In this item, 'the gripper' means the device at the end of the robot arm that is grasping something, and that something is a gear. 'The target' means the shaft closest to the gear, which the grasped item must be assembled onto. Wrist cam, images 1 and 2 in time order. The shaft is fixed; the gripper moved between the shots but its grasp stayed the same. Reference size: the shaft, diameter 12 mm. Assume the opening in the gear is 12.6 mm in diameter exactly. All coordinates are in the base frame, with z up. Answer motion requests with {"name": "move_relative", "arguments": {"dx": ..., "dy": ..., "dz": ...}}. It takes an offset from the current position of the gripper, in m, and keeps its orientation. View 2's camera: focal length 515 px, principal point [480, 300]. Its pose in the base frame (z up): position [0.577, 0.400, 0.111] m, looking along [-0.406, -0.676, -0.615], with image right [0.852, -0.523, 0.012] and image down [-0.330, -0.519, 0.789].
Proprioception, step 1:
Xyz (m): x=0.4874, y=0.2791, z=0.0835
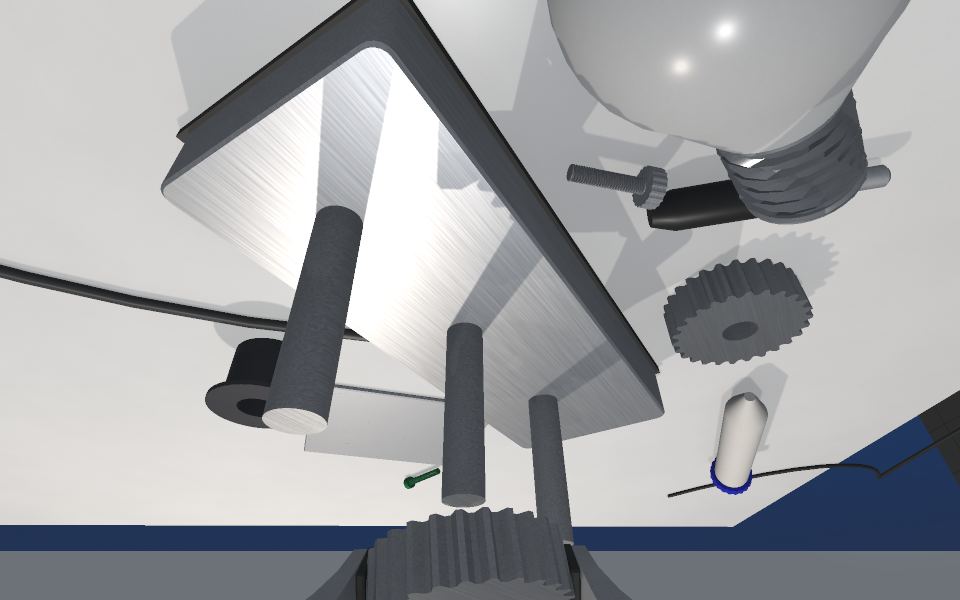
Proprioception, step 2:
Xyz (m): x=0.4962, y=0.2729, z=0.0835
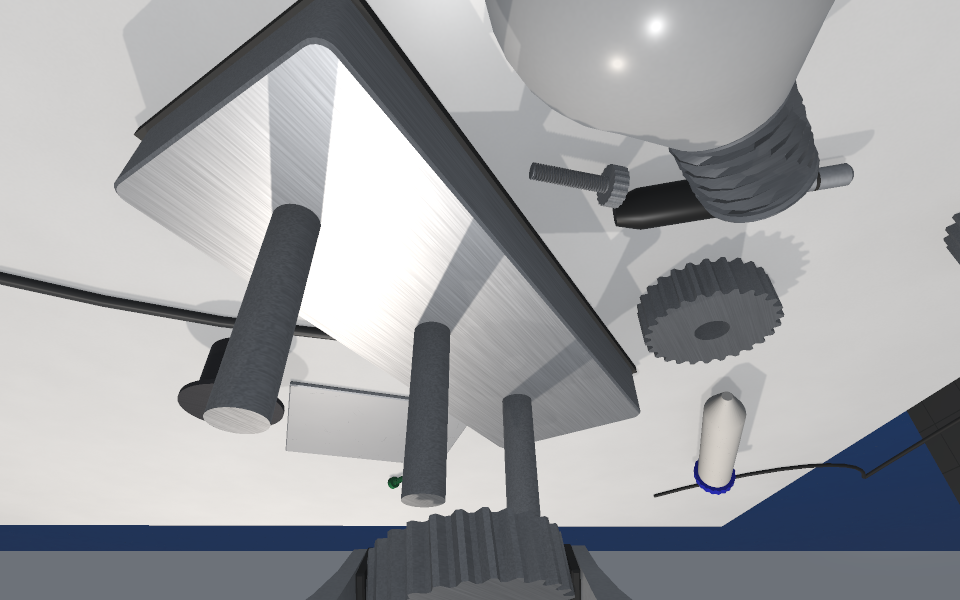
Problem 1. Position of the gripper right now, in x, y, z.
x=0.4962, y=0.2729, z=0.0835

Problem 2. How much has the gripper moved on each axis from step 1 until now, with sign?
x=0.0088, y=-0.0062, z=0.0000

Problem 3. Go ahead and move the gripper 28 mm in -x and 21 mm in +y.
{"name": "move_relative", "arguments": {"dx": -0.0280, "dy": 0.0210, "dz": 0.0000}}
